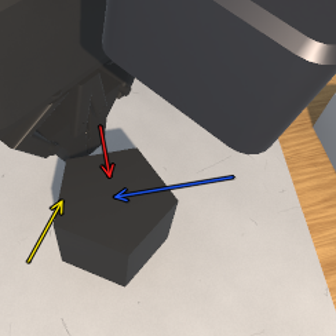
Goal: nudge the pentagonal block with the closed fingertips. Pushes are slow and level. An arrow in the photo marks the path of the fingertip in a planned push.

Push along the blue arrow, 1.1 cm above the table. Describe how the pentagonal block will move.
It slides, and turns counterclockwise by about 20° (seen from above).
